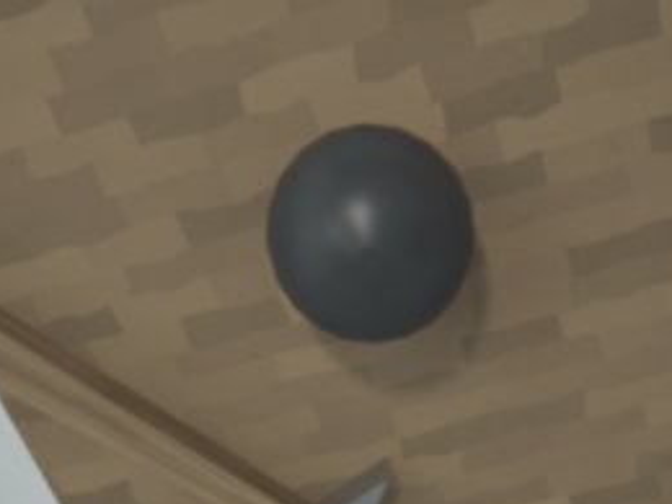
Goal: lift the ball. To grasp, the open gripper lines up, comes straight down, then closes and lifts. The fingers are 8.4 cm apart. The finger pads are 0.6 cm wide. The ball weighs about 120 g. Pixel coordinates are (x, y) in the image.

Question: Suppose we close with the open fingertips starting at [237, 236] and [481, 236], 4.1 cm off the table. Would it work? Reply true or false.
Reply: true
